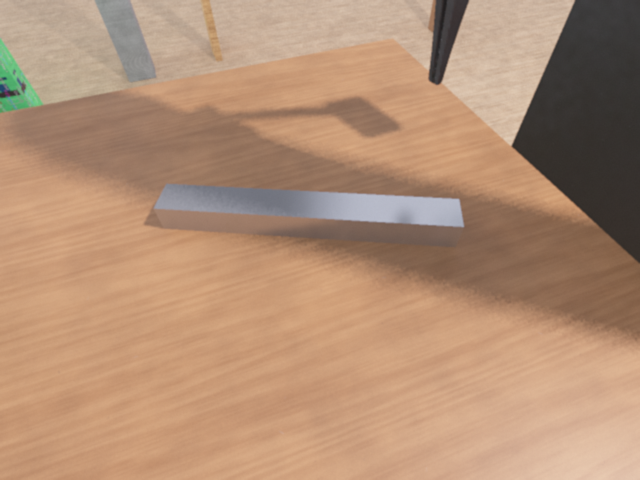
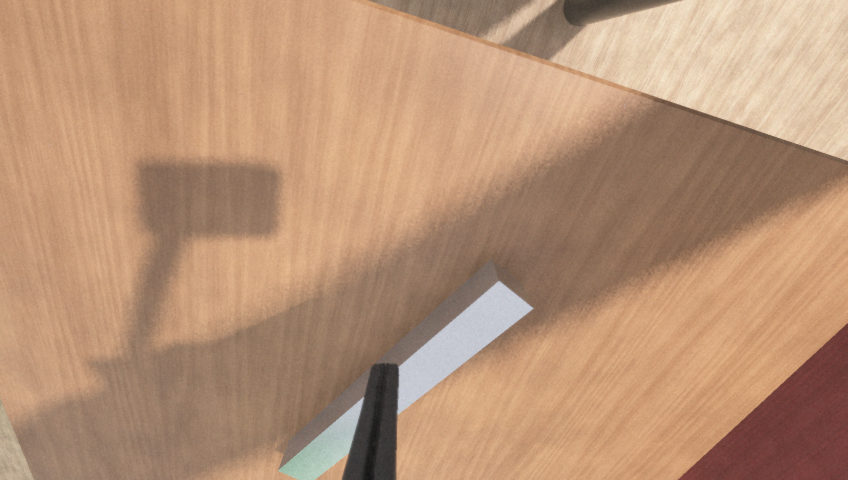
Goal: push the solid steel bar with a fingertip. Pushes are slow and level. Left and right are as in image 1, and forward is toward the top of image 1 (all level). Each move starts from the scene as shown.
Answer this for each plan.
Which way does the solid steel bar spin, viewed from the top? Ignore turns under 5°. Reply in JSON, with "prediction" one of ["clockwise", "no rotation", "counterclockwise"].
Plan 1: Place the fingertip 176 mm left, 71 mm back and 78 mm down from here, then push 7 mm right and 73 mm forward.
{"prediction": "clockwise"}
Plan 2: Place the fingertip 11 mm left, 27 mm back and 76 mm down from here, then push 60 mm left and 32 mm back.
{"prediction": "clockwise"}
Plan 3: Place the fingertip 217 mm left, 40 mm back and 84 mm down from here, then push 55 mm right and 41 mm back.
{"prediction": "counterclockwise"}
